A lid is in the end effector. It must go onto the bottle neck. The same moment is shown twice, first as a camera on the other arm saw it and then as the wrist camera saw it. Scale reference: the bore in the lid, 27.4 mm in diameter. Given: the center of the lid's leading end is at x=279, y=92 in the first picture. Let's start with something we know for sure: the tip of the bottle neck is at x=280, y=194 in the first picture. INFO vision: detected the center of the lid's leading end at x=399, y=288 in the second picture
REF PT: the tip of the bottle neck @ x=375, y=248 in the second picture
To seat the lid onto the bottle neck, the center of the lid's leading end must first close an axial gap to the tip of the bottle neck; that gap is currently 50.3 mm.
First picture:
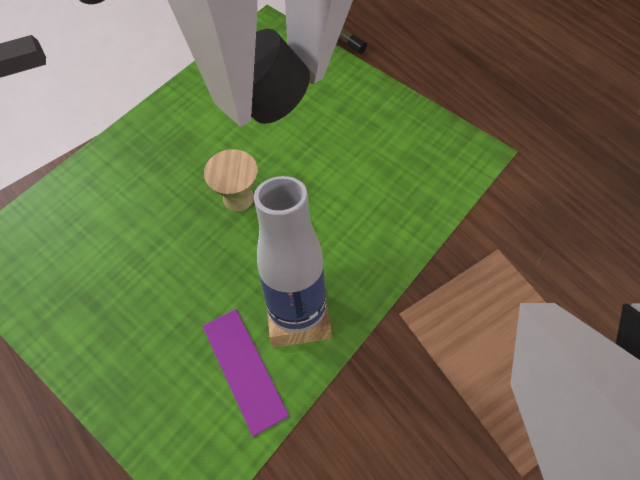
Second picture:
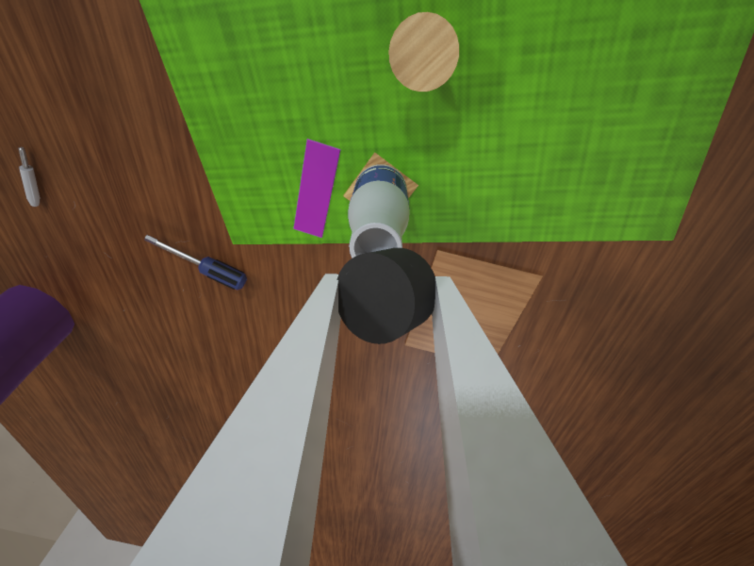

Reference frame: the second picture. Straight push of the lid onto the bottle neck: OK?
Not yet. Swing the lid's rear end 28 deg to the right and 17 deg further from the camera, pivoting on its leading end. Move the lid 10.9 mm to the left and 5.3 mm further from the camera. Then guide it straight on.
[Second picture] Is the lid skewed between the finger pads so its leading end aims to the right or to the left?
Right
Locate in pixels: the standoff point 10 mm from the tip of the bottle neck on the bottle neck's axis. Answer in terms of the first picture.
x=278, y=179
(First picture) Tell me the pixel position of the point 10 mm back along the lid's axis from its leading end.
x=265, y=77
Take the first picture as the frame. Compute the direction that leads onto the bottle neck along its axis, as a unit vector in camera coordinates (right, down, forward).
[0.04, 0.63, 0.77]
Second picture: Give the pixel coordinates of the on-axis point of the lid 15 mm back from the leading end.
x=380, y=296
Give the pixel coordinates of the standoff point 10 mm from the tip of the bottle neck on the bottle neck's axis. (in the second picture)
x=375, y=256
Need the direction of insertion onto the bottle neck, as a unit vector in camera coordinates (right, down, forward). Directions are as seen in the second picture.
[0.03, -0.47, 0.88]
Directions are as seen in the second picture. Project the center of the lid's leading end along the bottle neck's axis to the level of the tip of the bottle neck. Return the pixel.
x=397, y=239
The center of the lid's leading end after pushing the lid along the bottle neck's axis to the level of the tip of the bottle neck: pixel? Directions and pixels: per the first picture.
x=290, y=177
